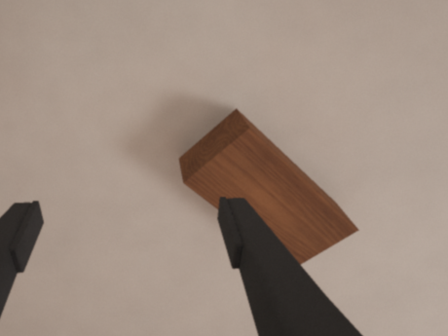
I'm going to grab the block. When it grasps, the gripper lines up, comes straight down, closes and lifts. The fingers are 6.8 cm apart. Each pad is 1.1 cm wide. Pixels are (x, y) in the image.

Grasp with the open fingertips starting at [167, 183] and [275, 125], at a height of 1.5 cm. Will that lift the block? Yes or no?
Yes
